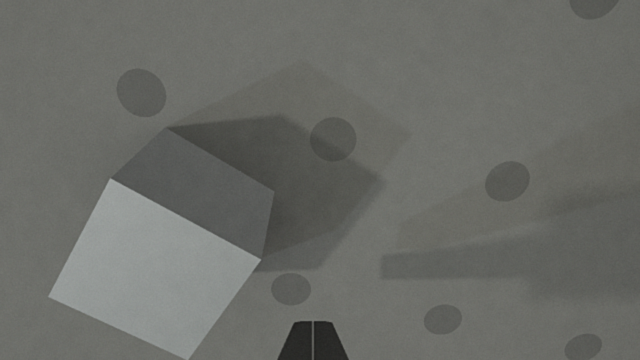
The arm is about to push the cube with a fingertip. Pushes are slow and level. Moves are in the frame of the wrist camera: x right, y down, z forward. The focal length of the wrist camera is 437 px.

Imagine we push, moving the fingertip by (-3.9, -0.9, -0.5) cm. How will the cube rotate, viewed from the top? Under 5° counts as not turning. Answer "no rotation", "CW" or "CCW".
CW

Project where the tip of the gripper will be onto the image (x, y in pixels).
(168, 302)
